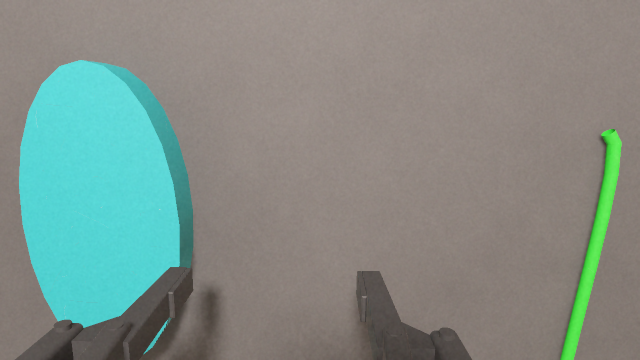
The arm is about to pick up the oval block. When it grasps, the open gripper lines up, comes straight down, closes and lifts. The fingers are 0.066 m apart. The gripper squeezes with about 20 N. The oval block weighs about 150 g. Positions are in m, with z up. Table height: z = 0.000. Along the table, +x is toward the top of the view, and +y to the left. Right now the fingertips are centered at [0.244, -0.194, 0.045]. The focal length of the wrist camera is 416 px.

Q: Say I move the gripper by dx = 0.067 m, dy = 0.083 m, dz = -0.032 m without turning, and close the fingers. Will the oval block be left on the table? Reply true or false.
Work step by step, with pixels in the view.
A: Open fingertips: [21, 107] and [167, 110]
Their height above the table: 0.012 m
Way in: clear.
The fingers overlap it by 0.008 m from their tips.
Width at the pads: 0.053 m
Once gripped, the pads press on it about 20° from head-on.
Weight: about 150 g
Center of mass: [111, 217], 0.051 m horizontally from the middle of where it's gripped
The pads can hold that.
Answer: false

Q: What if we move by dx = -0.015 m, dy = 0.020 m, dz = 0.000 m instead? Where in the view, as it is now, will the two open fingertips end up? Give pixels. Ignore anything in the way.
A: [147, 312] and [307, 315]

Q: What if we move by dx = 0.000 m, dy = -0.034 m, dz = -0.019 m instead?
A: [283, 260] and [430, 263]

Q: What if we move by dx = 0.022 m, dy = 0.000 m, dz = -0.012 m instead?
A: [198, 217] and [355, 220]

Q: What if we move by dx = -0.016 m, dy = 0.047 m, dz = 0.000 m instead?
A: [81, 315] and [240, 318]

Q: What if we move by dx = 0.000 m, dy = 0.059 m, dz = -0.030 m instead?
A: [88, 250] and [226, 253]

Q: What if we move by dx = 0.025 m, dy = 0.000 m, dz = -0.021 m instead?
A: [204, 205] and [354, 208]
